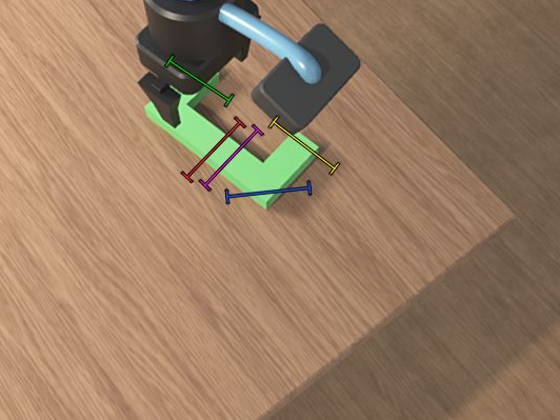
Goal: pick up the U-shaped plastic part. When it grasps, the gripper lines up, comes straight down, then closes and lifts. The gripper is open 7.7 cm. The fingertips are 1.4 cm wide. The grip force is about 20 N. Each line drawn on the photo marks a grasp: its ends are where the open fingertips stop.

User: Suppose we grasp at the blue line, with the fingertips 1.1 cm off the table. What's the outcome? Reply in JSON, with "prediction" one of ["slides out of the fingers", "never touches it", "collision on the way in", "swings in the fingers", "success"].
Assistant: {"prediction": "slides out of the fingers"}
